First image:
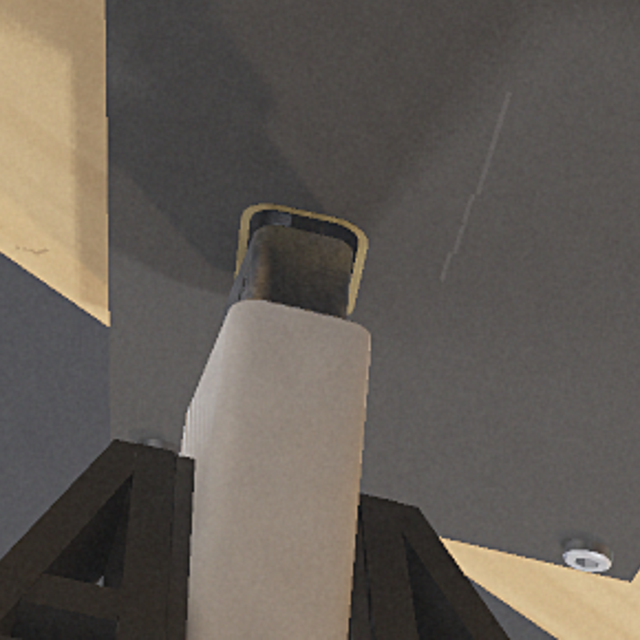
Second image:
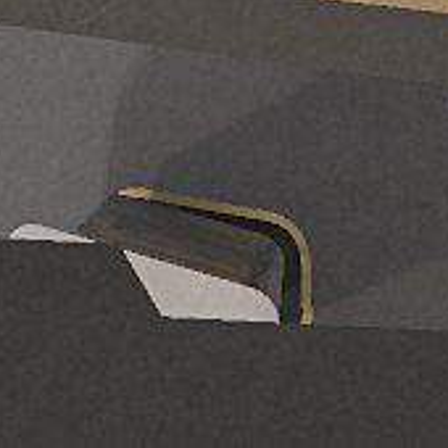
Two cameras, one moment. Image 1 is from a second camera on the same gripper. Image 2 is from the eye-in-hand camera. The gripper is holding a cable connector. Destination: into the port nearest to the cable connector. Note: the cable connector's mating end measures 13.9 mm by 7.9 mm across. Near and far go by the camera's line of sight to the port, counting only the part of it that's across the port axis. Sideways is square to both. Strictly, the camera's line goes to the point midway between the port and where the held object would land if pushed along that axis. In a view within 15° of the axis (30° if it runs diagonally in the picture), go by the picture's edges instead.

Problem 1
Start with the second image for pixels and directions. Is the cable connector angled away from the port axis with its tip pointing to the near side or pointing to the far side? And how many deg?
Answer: Far side, 1°
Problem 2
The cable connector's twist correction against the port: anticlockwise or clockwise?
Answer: The twist correction is anticlockwise.
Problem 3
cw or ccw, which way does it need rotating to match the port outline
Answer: ccw
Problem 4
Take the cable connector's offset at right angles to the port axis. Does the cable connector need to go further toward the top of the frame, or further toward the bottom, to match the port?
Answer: Further toward the bottom
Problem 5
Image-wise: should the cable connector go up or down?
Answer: Down
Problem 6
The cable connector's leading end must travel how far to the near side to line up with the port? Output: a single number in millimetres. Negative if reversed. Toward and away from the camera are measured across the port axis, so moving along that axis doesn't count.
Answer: 0
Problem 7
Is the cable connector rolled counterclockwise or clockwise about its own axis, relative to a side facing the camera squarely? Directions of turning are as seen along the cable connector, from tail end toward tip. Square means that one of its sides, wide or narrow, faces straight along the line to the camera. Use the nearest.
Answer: Counterclockwise
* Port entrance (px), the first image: [299, 263]
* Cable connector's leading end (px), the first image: [287, 279]
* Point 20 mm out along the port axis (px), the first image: [244, 495]
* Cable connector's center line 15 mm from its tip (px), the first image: [267, 444]
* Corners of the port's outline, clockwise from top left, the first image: [251, 203], [362, 228], [342, 318], [241, 296]
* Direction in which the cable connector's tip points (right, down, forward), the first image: [0.11, -0.72, 0.69]
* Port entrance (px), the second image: [206, 267]
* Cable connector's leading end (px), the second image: [187, 262]
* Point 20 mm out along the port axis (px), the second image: [61, 378]
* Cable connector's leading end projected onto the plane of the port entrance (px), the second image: [195, 256]
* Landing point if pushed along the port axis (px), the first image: [290, 267]
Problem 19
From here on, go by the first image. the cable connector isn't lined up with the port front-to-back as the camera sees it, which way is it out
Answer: back, away from the camera
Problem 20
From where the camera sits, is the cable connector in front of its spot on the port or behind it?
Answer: behind
